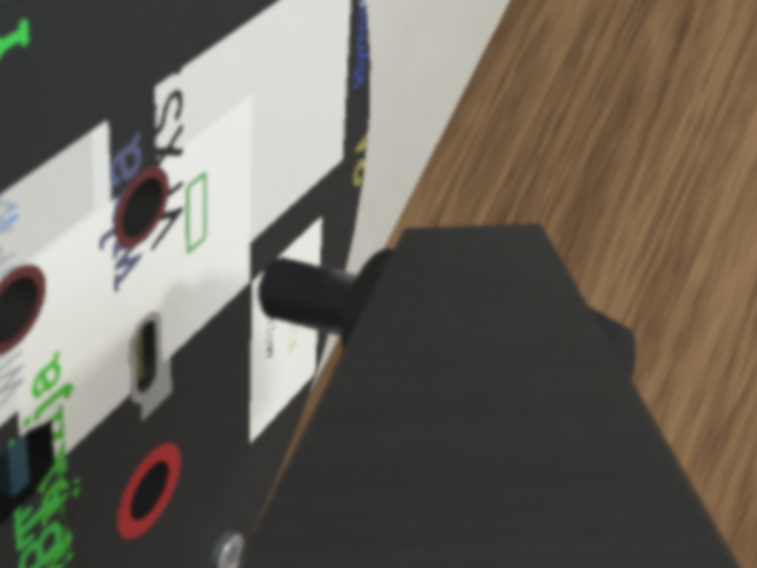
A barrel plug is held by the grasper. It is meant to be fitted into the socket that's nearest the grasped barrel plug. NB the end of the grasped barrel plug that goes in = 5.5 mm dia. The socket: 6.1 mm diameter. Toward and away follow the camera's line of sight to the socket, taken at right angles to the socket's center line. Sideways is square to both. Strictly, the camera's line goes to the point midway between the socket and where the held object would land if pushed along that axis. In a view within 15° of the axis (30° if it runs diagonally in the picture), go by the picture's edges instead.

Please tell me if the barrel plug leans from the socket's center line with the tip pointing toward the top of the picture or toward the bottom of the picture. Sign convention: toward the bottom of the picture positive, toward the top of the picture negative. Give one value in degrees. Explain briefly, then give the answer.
Tip at [269, 285]
10 mm back along its center line: [365, 309]
If it were straight, that would be at [365, 326]
The difference has a component of 15.7 px toward the top of the picture
At about 11.89 px/mm, that's 15.7 / 11.89 = 1.3 mm
Its back end leans asin(1.3 / 10) = 7° that way, so its tip points toward the bottom of the picture
=> 7
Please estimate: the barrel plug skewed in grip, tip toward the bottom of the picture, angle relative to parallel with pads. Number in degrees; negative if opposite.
0
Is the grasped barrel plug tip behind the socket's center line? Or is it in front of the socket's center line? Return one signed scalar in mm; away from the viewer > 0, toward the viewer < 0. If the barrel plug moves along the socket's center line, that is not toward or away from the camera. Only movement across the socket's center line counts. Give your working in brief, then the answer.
Tip at [269, 285], socket at [142, 207]
Gap along the axis ≈ 16.7 mm
Pushed straight in, it lands at [121, 221]
Its miss has a component of 12.9 px toward the viewer
Scale that way ≈ 5.51 px/mm
Offset = 12.9 / 5.51 = 2.3 mm
=> -2.3
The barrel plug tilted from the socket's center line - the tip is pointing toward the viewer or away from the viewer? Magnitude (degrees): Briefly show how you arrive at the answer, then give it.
If it were straight, the barrel plug would be seen about 65° from end-on
It's seen about 58° from end-on
Its back end leans 65 - 58 = 7° toward the viewer, so its tip points away from the viewer
=> Away, 7 degrees
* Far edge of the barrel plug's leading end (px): [280, 289]
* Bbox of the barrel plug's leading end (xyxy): [257, 264, 282, 307]
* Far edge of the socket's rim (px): [156, 213]
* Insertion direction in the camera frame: [-0.89, -0.28, 0.36]
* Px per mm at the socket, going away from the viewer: 5.4
